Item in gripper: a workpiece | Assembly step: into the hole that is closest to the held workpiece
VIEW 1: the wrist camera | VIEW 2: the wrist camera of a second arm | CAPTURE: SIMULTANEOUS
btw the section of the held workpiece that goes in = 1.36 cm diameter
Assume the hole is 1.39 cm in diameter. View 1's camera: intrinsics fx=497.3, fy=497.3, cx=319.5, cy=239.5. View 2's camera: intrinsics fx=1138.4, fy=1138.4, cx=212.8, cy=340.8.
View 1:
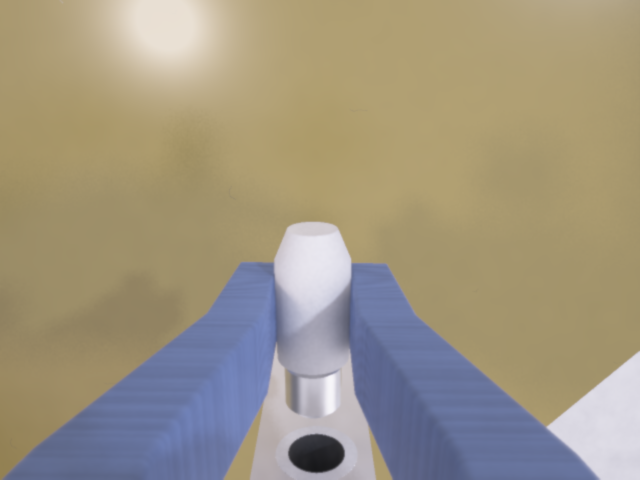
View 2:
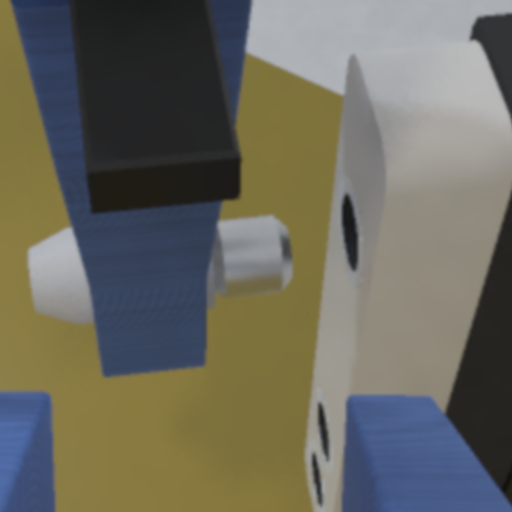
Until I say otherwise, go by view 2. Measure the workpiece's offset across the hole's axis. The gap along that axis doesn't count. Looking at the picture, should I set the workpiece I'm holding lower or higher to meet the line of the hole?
higher

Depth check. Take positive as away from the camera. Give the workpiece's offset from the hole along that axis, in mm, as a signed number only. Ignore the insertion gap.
+1.7
